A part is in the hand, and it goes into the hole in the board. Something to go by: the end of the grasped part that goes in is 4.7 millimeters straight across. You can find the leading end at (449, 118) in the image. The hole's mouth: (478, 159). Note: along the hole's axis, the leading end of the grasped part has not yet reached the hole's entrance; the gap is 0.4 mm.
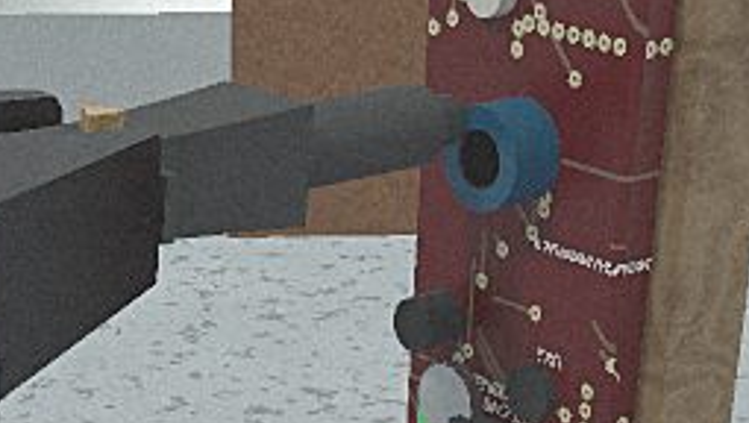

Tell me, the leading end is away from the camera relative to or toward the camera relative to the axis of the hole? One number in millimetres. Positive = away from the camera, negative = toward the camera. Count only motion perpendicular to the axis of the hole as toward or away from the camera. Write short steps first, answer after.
Leading end at (449, 118), hole at (478, 159)
Gap along the axis ≈ 0.4 mm
Pushed straight in, it lands at (452, 117)
Its miss has a component of 18.4 px away from the camera
Scale that way ≈ 7.24 px/mm
Offset = 18.4 / 7.24 = 2.5 mm
Answer: 2.5
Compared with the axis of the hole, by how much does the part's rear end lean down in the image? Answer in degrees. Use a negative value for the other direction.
-1
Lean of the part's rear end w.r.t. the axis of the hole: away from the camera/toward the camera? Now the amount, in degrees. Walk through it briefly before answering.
If it were straight, the part would be seen about 48° from end-on
It's seen about 41° from end-on
Its rear end leans 48 - 41 = 7° toward the camera, so its leading end points away from the camera
Answer: Toward, 7 degrees
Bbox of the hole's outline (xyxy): [459, 130, 498, 187]
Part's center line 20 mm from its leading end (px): (303, 146)
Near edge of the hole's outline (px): (497, 155)
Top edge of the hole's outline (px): (473, 130)
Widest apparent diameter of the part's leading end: 51 px
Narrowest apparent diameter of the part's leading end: 37 px
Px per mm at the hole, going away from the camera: 7.3
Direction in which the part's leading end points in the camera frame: [0.73, -0.30, 0.61]
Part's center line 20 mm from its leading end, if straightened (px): (285, 154)
